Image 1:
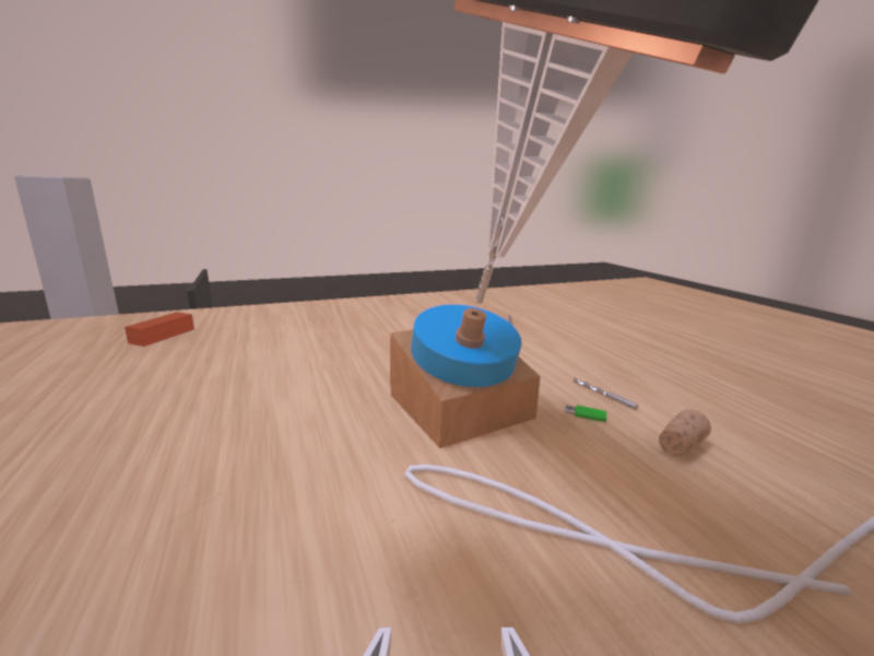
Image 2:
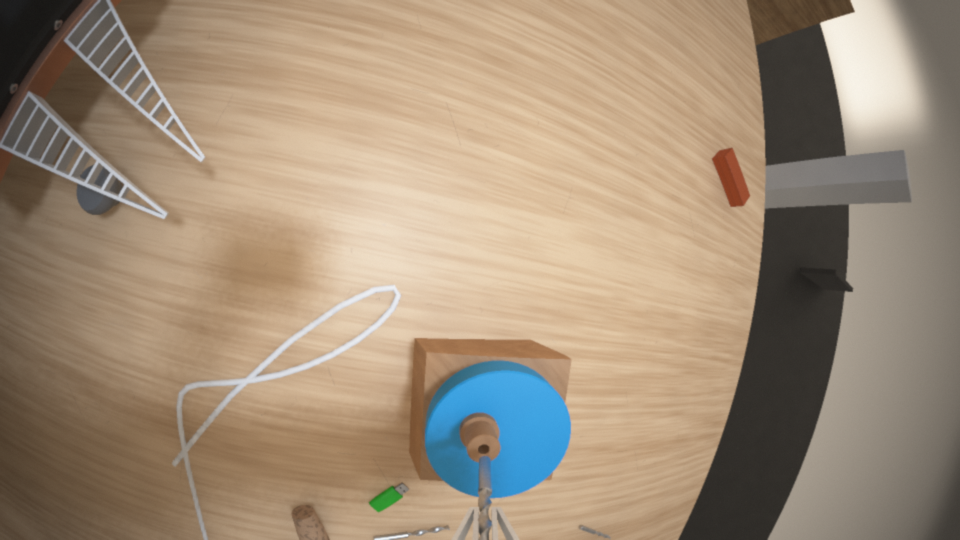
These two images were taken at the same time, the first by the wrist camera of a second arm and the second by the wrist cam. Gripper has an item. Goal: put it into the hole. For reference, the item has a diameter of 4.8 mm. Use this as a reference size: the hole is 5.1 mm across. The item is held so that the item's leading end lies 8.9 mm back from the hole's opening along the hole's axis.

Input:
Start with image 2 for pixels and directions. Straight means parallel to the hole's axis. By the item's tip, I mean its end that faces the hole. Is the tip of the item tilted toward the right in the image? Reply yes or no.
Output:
yes
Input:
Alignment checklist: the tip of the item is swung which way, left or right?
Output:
right
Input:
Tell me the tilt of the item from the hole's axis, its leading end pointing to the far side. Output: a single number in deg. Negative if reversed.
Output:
3
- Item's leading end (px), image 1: (478, 301)
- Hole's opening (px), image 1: (475, 313)
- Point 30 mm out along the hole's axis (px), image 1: (484, 269)
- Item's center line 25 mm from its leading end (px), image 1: (489, 266)
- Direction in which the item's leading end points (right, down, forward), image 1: [-0.19, 0.79, 0.59]
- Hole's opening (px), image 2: (483, 449)
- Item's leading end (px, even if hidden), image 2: (484, 460)
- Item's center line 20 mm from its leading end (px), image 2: (484, 485)
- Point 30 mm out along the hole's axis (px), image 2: (494, 487)
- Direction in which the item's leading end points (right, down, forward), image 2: [0.01, 0.00, 1.00]
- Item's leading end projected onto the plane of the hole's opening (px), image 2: (482, 449)
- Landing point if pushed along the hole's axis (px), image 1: (476, 314)
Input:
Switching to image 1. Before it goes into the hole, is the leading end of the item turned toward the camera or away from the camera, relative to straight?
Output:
away
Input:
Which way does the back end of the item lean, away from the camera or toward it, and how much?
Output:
Toward the camera, 6 degrees.
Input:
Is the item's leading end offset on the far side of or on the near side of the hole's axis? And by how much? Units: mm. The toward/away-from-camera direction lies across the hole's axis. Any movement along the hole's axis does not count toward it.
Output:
Near side, 0.4 mm
